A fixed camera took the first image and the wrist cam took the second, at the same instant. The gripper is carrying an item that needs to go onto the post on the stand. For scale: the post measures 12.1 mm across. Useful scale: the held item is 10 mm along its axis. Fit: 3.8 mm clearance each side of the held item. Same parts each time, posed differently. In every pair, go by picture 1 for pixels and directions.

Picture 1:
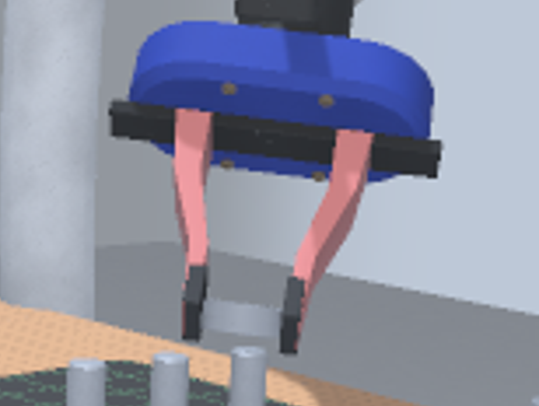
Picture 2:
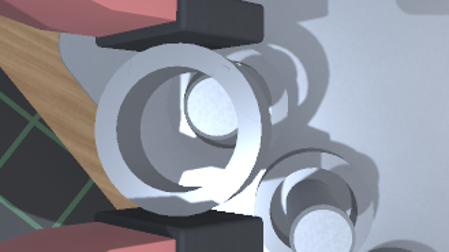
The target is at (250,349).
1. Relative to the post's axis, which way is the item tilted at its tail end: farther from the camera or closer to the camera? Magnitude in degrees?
9° farther
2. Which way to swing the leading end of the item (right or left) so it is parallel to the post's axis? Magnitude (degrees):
4° right
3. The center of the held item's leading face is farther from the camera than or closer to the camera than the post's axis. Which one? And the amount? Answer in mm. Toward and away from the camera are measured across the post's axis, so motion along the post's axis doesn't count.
4 mm farther
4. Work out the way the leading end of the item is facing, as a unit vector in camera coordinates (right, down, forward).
[-0.13, 0.99, 0.06]

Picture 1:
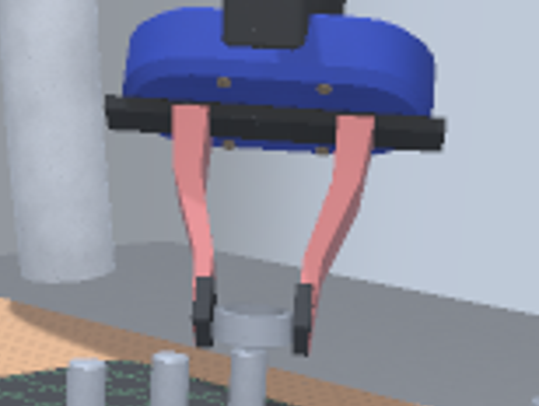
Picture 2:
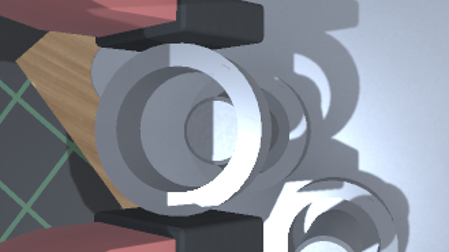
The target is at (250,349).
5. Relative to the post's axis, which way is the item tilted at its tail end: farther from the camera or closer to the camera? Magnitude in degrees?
0°
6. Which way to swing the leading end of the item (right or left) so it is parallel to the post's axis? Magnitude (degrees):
0°
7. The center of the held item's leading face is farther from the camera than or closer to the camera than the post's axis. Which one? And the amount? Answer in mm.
3 mm farther
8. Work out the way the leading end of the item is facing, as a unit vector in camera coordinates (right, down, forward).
[-0.06, 0.97, 0.22]

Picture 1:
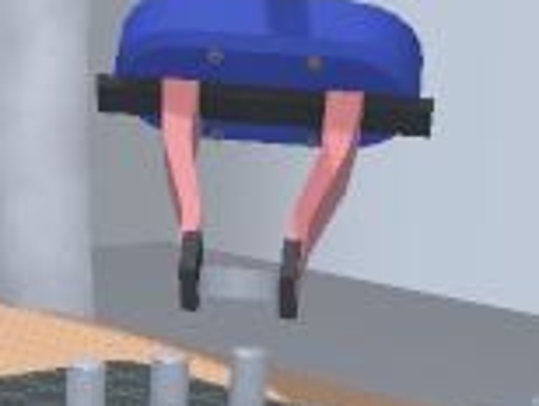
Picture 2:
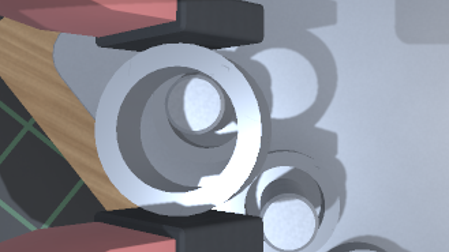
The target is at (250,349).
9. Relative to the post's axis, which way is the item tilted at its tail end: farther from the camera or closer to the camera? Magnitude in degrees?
10° farther
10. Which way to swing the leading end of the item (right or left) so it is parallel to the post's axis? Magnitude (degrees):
1° right
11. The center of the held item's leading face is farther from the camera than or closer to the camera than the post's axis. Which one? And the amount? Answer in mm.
2 mm closer
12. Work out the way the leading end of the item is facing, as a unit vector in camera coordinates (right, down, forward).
[-0.09, 1.00, 0.04]

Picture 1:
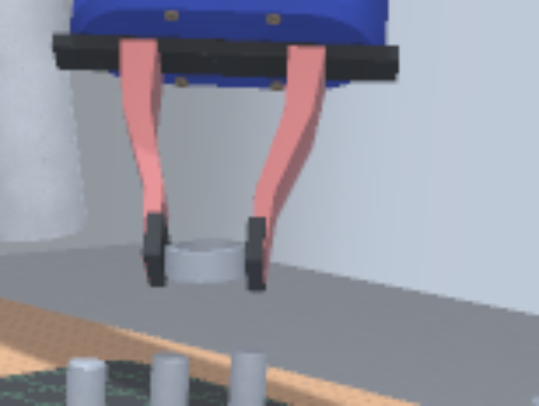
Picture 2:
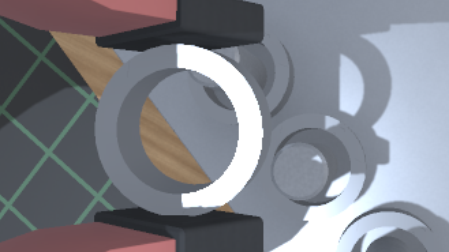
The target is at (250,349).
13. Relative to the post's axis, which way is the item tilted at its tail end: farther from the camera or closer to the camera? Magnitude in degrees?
1° closer
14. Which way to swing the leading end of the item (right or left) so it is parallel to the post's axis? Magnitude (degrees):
5° left
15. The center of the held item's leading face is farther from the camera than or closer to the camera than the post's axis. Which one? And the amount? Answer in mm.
3 mm closer
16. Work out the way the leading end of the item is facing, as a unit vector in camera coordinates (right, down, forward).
[0.03, 0.97, 0.23]
